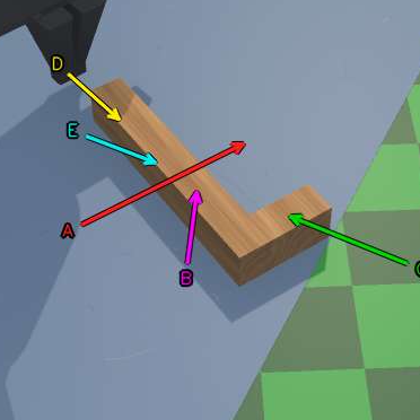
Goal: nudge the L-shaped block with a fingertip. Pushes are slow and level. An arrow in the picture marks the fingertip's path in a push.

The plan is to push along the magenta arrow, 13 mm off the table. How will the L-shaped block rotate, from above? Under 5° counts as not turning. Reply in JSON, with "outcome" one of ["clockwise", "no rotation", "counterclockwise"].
{"outcome": "counterclockwise"}
